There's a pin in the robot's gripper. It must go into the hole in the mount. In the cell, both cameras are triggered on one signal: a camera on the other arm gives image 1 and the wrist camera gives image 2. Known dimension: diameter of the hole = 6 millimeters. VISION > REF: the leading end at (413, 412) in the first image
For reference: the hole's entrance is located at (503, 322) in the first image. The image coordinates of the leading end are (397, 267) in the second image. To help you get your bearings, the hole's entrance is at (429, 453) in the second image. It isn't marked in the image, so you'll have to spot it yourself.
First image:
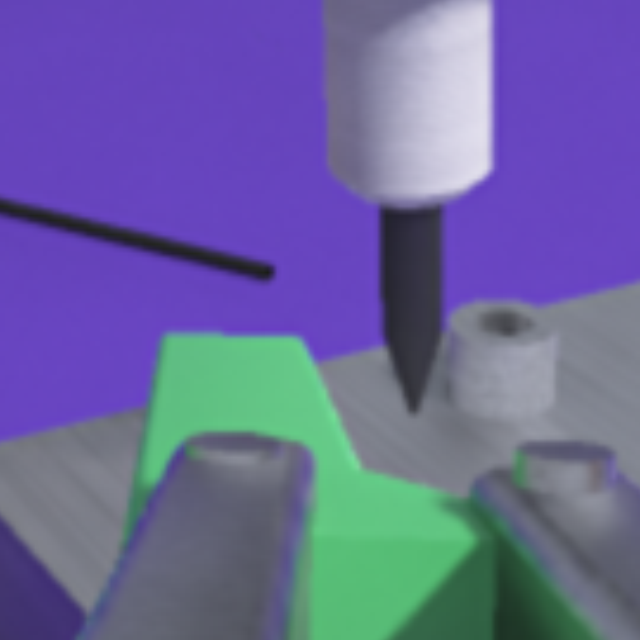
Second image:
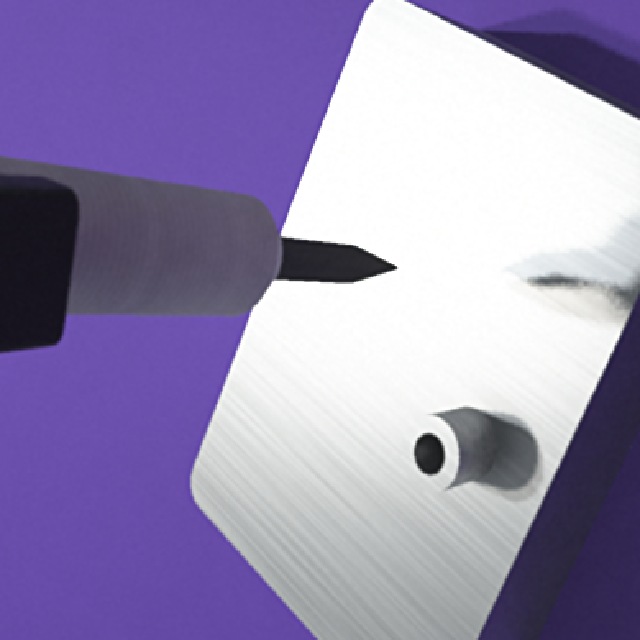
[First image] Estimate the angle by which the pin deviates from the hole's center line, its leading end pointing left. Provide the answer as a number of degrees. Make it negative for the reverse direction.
-2

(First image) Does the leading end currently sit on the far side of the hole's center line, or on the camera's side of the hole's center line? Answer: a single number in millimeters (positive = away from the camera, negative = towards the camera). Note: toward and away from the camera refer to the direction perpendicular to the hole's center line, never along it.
-25.5

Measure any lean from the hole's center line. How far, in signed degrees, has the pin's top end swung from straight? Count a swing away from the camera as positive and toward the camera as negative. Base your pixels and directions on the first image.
-2°

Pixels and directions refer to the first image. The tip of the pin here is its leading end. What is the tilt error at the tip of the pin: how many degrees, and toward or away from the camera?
2° away from the camera
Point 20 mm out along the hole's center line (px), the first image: (511, 139)
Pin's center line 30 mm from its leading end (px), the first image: (408, 111)
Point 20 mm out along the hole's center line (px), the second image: (310, 486)
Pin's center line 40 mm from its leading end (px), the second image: (101, 243)
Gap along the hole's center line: 2.6 mm
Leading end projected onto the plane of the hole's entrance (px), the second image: (410, 268)
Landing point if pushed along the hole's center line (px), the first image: (413, 437)

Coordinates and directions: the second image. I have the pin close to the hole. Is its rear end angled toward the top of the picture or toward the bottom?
Top
